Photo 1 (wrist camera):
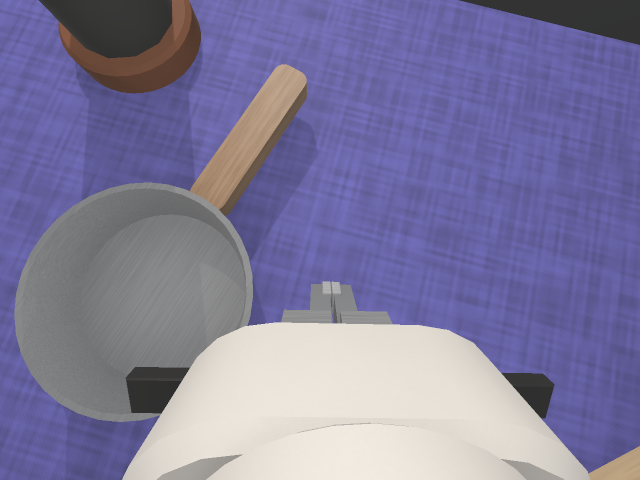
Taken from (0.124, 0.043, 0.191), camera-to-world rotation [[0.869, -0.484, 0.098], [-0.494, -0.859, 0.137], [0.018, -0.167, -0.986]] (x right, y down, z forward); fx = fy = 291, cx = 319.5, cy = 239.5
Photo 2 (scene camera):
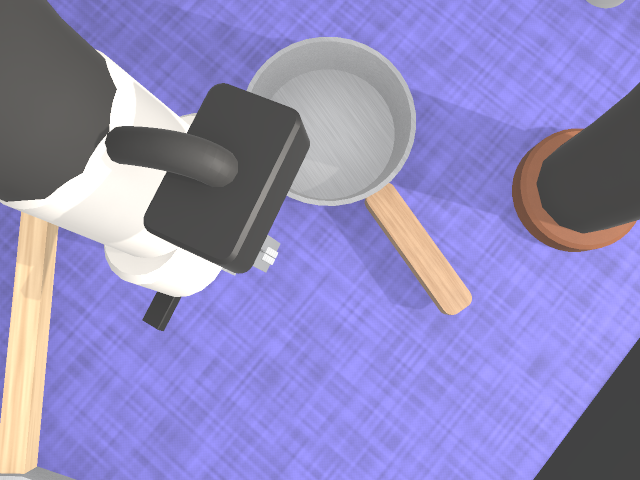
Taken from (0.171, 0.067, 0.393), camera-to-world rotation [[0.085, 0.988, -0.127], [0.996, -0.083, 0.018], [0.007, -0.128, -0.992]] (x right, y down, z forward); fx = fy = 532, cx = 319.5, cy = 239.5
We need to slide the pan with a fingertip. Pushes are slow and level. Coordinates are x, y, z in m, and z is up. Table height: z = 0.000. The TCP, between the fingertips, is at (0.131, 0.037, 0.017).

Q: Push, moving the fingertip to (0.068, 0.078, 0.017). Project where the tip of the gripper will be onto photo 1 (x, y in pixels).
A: (202, 283)

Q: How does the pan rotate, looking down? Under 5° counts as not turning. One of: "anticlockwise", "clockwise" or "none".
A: none

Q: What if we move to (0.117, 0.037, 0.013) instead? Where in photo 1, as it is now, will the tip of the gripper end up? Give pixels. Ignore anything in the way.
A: (308, 304)
